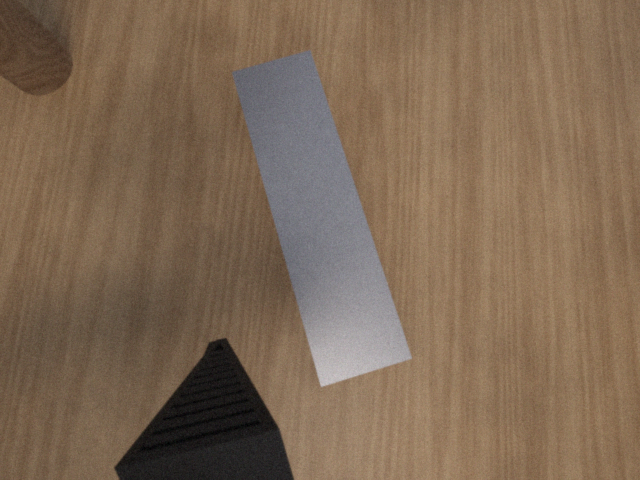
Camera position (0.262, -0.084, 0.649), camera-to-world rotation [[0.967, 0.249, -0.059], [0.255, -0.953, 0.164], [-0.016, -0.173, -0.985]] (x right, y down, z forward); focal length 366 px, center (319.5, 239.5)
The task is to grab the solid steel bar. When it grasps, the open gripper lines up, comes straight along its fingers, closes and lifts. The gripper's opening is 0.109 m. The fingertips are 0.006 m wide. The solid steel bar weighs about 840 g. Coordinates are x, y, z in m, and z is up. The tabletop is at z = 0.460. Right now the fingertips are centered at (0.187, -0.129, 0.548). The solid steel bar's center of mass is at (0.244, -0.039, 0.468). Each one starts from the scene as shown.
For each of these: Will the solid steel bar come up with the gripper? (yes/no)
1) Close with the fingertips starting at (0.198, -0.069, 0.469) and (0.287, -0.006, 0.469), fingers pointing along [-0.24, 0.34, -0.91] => yes
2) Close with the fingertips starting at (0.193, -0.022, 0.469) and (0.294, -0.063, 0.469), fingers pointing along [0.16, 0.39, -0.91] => no
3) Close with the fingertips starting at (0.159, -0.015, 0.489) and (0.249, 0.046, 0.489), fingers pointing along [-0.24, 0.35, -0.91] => no
